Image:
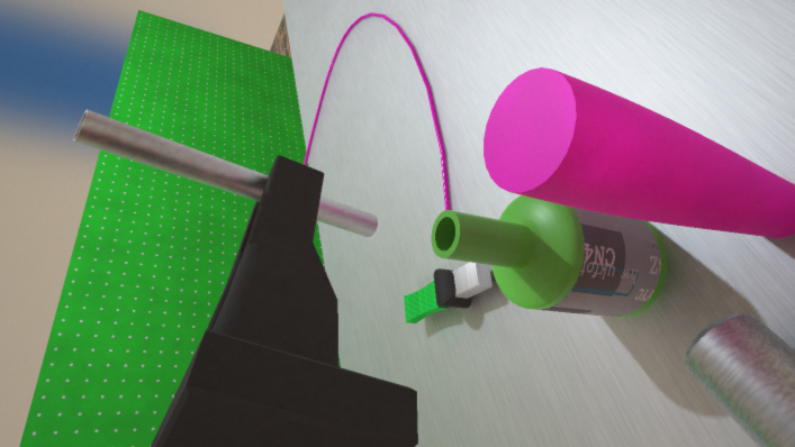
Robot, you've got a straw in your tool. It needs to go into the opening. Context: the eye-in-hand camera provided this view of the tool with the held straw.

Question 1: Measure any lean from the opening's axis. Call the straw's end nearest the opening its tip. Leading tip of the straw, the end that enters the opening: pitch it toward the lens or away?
Toward the lens
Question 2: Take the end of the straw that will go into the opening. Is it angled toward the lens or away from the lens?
Away from the lens
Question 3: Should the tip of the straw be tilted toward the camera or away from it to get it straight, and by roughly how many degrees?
Toward the camera, 10°
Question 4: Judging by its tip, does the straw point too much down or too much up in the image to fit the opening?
down
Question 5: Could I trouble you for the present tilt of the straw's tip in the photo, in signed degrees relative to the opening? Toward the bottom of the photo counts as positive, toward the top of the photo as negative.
+8°
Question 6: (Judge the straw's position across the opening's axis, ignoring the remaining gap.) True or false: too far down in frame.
True
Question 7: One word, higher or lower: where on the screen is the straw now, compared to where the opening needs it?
lower
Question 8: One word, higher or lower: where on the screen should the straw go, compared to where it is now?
higher
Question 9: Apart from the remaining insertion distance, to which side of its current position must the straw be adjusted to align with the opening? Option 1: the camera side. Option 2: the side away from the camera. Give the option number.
2
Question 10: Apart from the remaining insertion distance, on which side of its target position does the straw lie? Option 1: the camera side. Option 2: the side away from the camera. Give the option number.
1
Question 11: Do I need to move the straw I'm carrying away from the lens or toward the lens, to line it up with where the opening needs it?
I need to move it away from the lens.
